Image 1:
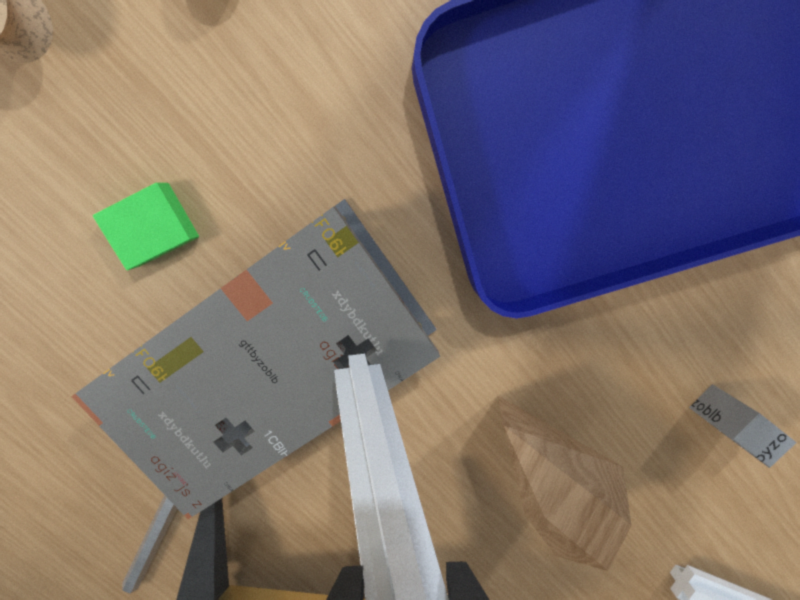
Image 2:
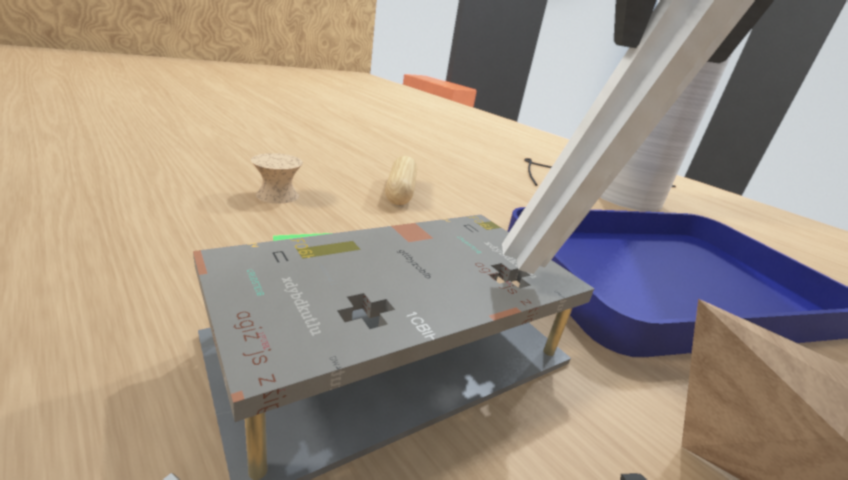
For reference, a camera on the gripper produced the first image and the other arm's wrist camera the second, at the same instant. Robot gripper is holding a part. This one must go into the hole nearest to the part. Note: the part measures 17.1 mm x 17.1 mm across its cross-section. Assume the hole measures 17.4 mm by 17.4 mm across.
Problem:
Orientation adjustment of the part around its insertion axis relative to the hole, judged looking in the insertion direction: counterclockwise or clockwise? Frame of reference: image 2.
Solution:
counterclockwise
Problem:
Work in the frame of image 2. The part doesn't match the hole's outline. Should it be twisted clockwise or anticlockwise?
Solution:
anticlockwise
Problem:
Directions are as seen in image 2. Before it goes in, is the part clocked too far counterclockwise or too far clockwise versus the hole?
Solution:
clockwise
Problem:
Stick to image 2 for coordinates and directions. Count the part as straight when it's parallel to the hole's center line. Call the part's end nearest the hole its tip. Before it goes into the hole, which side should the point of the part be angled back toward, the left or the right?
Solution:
It should be angled back toward the right.
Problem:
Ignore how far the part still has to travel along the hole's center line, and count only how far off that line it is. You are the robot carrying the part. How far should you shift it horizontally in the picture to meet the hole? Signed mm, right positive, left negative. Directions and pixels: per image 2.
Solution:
-2.6 mm
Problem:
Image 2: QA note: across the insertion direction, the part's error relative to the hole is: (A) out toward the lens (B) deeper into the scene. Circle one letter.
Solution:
A
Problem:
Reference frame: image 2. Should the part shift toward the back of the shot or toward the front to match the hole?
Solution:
Toward the back
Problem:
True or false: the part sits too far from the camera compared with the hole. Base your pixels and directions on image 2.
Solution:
False
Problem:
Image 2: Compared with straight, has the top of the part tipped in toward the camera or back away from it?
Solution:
It has tipped 10 degrees in toward the camera.
